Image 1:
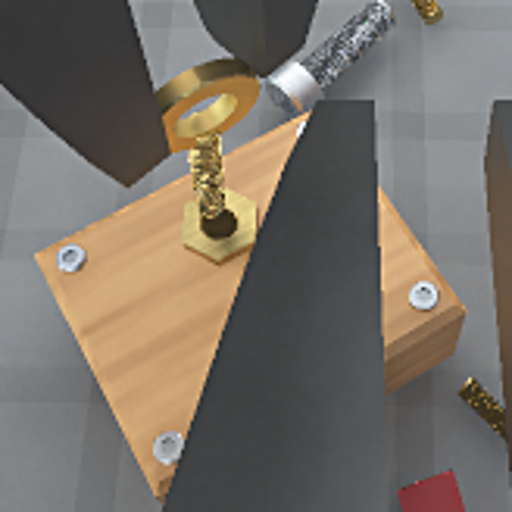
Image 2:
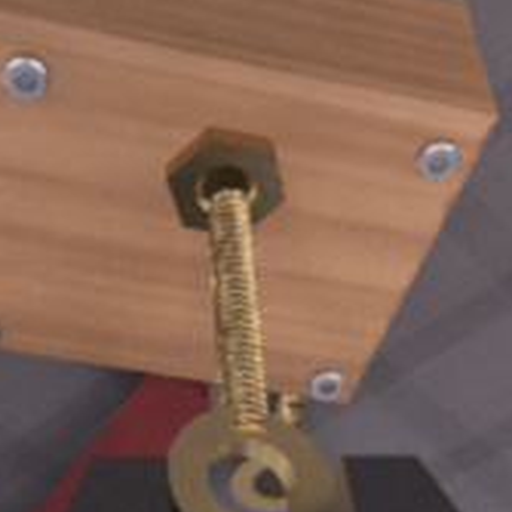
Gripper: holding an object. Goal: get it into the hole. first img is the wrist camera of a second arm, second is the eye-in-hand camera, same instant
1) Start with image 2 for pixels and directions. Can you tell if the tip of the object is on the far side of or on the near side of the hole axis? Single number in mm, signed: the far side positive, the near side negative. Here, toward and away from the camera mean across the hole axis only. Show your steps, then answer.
Image 2: tip at (229, 203), hole at (226, 190)
Image 1: tip at (210, 205), hole at (219, 222)
Let g be the gap along the axis, d the offset away from image 2's camera, and s the offset to the right in image 2
s ≈ 0.2 mm
In image 2 it looks 1.5 mm out along the axis: 0.62 g + 0.79 d = 1.5
In image 1 it looks 3.2 mm out along the axis: 0.44 g - 0.76 d + 0.49 s = 3.2
Solving: g = 4.4 mm, d = -1.5 mm
Answer: -1.5
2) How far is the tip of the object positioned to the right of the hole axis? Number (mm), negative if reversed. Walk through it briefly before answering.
Tip at (229, 203), hole at (226, 190)
Gap along the axis ≈ 4.4 mm
Pushed straight in, it lands at (227, 179)
Its miss has a component of 1.9 px right
Scale that way ≈ 8.52 px/mm
Offset = 1.9 / 8.52 = 0.2 mm
Answer: +0.2
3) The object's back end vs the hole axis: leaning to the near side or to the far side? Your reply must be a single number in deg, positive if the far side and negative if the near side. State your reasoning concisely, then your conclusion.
If it were straight, the object would be seen about 39° from end-on
It's seen about 46° from end-on
Its back end leans 46 - 39 = 7° to the far side, so its tip points to the near side
Answer: +7
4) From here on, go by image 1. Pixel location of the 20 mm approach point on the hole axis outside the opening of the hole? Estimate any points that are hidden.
(203, 169)
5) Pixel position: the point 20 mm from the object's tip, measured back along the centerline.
(205, 159)
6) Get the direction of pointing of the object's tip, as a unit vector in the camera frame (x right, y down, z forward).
[-0.10, 0.37, 0.92]
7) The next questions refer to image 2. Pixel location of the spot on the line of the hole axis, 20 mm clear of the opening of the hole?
(234, 308)
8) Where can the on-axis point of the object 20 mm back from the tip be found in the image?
(238, 343)
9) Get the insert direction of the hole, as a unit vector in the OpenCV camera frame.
[-0.01, -0.81, 0.58]
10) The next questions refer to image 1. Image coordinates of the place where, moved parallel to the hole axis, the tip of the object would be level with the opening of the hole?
(213, 216)
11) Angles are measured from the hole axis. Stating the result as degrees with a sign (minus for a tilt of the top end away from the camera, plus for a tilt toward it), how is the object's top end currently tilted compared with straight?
+7°
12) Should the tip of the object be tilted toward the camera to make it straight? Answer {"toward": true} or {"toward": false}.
{"toward": true}
